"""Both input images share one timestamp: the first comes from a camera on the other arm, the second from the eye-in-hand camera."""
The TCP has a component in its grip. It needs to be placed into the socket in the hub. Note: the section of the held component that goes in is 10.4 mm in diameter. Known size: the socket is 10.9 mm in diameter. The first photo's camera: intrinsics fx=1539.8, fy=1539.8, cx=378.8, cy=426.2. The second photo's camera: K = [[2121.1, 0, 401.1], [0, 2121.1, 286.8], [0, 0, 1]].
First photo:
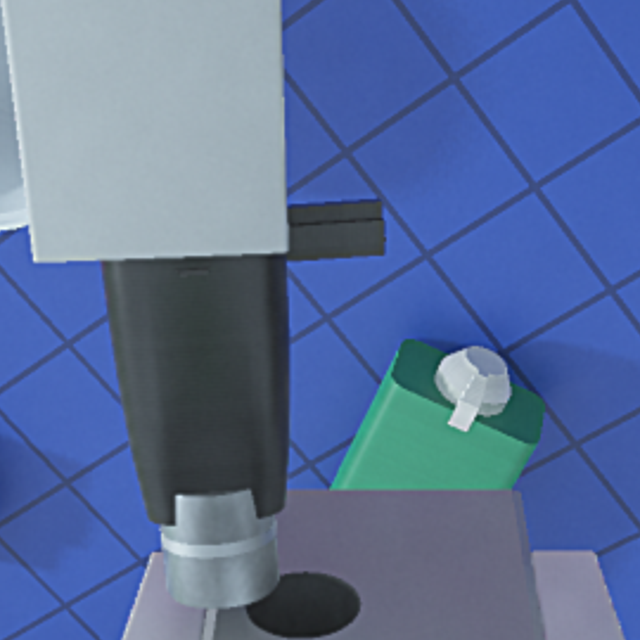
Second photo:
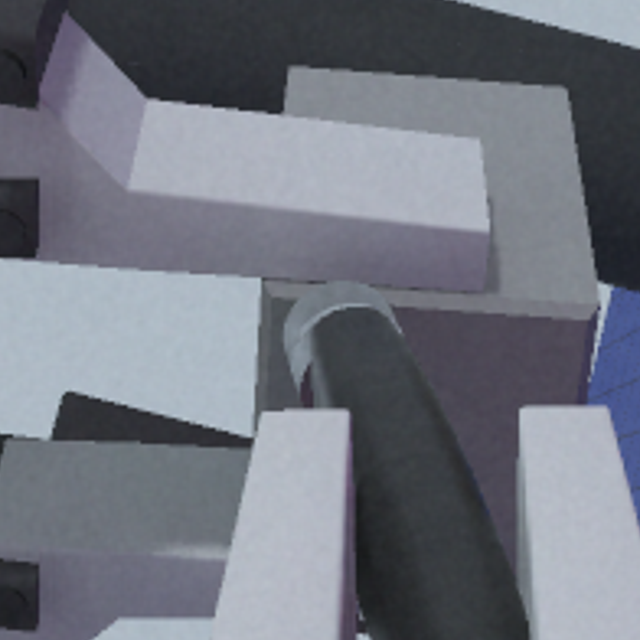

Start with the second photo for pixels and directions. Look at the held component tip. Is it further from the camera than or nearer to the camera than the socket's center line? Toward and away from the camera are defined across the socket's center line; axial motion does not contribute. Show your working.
The second photo: tip at x=338, y=329, socket at x=356, y=378
The first photo: tip at x=223, y=586, socket at x=303, y=604
Let g be the gap along the axis, d the offset away from the second photo's camera, and s the offset to the right in the second photo
s ≈ -1.9 mm
In the second photo it looks -4.3 mm out along the axis: 0.52 g + 0.85 d + 0.01 s = -4.3
In the first photo it looks 1.9 mm out along the axis: 0.81 g - 0.02 d + 0.58 s = 1.9
Solving: g = 3.5 mm, d = -7.2 mm
Final answer: nearer
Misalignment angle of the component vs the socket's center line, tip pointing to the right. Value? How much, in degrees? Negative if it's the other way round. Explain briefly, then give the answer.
Tip at x=338, y=329
30 mm back along its center line: x=403, y=506
If it were straight, that would be at x=326, y=521
The difference has a component of 76.0 px to the right
At about 12.74 px/mm, that's 76.0 / 12.74 = 6.0 mm
Its tail end leans asin(6.0 / 30) = 12° that way, so its tip points to the left
Final answer: -12
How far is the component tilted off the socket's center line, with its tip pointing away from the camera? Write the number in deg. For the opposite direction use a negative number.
3
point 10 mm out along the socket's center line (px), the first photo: x=300, y=514
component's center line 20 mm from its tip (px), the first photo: x=204, y=377
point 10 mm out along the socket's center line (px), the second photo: x=353, y=436
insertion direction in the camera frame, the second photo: [0.01, -0.49, 0.87]
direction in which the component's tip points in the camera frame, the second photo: [-0.20, -0.44, 0.87]
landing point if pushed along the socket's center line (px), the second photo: x=339, y=310
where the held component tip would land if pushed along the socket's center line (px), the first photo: x=225, y=617
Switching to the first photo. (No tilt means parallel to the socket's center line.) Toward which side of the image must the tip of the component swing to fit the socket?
Left
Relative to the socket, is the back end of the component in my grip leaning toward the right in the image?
No
